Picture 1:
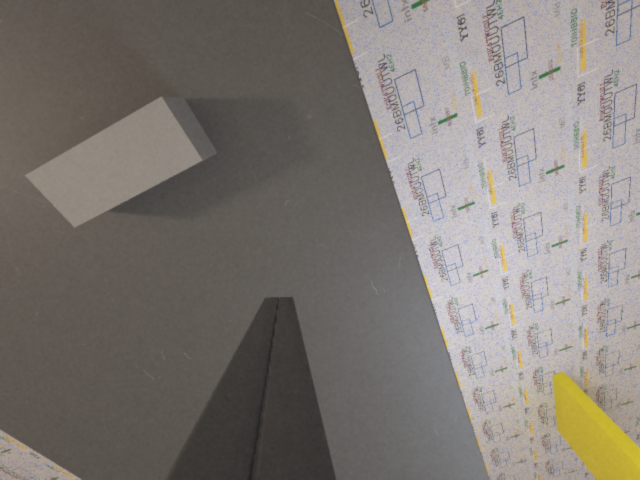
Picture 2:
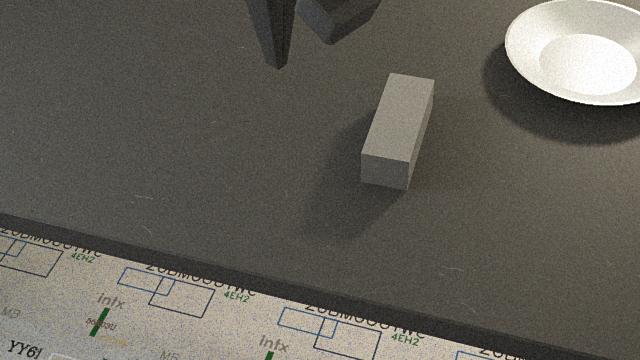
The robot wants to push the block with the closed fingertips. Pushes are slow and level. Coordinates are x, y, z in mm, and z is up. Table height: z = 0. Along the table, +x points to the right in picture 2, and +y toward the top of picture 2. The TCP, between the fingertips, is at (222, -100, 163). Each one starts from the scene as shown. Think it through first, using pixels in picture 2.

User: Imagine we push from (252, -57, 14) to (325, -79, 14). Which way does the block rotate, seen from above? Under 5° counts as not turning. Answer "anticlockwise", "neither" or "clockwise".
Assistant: Center of mass: (398, 129)
Path: (320, 157) to (397, 172)
Looking along the push, its line passes 52 mm right of the center of mass.
Pushing on the right turns it counterclockwise.
Answer: anticlockwise

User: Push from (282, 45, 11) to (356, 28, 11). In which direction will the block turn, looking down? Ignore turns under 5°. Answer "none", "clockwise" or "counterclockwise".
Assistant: Center of mass: (398, 129)
Path: (348, 89) to (421, 98)
Looking along the push, its line passes 58 mm left of the center of mass.
Pushing on the left turns it clockwise.
Answer: clockwise

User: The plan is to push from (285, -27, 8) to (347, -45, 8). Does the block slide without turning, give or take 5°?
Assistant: Center of mass: (398, 129)
Path: (353, 139) to (418, 151)
Looking along the push, its line passes 13 mm right of the center of mass.
Pushing on the right turns it counterclockwise.
Answer: No

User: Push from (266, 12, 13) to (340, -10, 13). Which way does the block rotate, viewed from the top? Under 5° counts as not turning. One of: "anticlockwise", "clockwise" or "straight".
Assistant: Center of mass: (398, 129)
Path: (333, 109) to (408, 122)
Looking along the push, its line passes 18 mm left of the center of mass.
Pushing on the left turns it clockwise.
Answer: clockwise
